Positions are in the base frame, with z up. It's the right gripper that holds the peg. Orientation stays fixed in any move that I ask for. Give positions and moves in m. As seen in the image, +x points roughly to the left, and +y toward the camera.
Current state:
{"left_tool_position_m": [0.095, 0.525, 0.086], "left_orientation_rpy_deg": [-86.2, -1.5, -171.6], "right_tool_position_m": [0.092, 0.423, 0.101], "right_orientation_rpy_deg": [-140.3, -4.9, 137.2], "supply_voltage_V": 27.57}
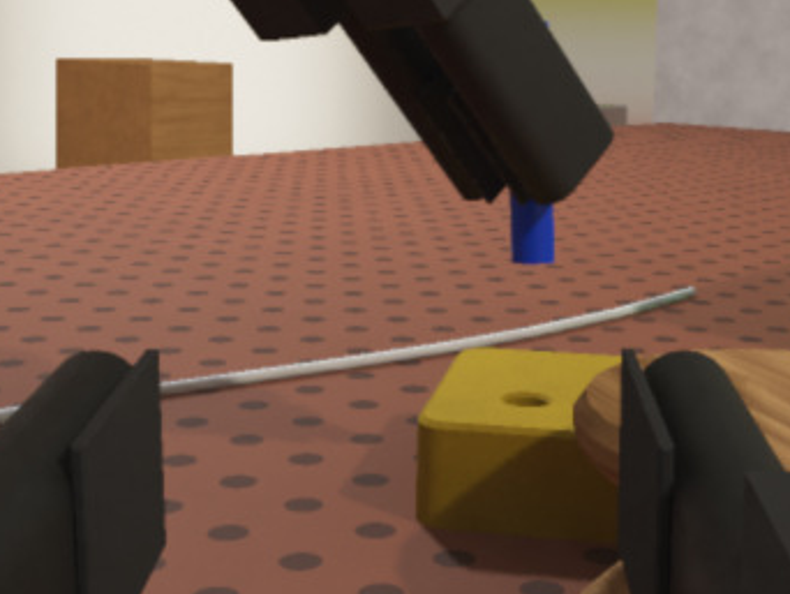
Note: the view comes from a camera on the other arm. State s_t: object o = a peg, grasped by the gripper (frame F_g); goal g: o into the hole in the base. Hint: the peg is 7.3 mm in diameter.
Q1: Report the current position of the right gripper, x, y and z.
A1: [0.092, 0.423, 0.101]
